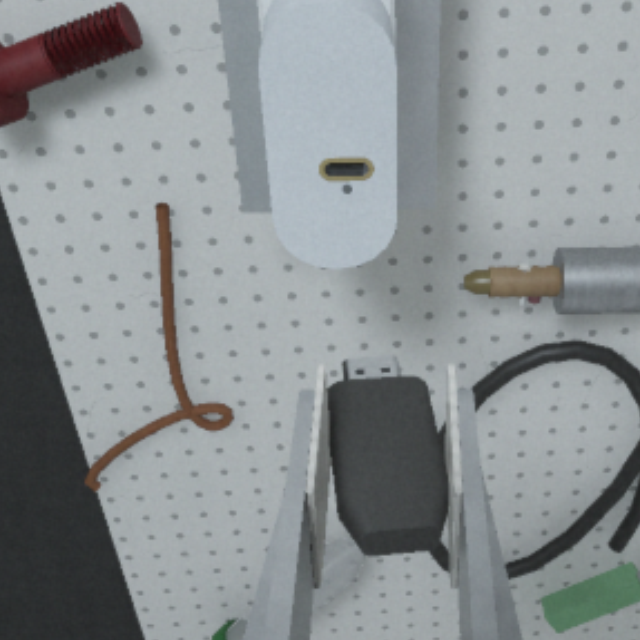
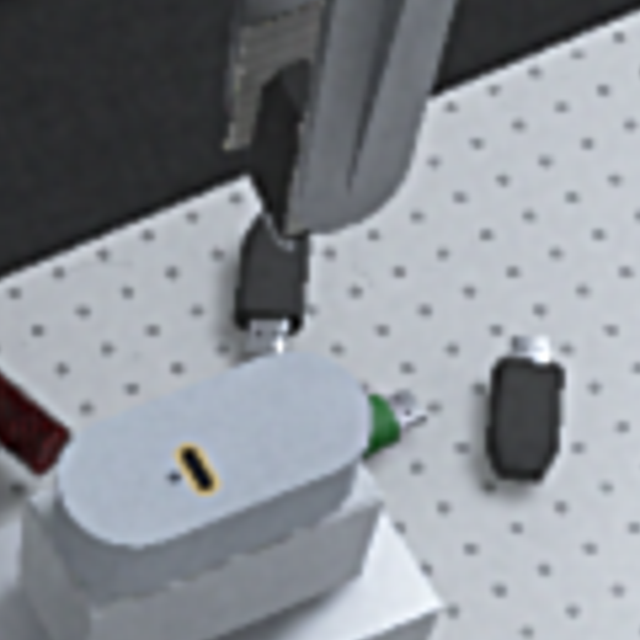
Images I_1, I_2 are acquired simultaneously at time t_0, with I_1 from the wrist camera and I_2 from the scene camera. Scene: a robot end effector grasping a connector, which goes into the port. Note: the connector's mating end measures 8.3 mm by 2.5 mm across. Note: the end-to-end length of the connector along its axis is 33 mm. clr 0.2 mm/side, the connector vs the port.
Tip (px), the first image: (369, 361)
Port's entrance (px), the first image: (346, 169)
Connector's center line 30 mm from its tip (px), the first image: (397, 523)
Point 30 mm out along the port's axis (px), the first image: (347, 252)
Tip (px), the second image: (278, 225)
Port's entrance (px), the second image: (197, 469)
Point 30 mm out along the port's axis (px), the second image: (217, 363)
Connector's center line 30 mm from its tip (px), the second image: (305, 103)
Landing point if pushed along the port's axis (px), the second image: (225, 475)
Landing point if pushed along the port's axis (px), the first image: (361, 151)

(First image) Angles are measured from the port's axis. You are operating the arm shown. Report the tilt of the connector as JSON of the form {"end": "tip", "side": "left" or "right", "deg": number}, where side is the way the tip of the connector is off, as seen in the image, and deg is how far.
{"end": "tip", "side": "left", "deg": 5}

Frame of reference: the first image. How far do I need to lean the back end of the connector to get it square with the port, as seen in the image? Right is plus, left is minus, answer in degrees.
-5°

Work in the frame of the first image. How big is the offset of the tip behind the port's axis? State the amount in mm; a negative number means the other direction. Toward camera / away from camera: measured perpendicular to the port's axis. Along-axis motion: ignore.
-3.8

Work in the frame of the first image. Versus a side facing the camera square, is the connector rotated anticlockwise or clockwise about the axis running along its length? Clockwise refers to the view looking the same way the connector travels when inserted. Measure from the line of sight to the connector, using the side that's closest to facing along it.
Clockwise

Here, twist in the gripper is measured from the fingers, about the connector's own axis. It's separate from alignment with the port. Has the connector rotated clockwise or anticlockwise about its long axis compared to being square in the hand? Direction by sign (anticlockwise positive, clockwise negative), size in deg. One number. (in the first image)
-2

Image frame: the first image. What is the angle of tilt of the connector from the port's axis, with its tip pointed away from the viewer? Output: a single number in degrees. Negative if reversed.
-4

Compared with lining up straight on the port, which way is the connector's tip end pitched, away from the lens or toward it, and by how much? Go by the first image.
Toward the lens, 4°
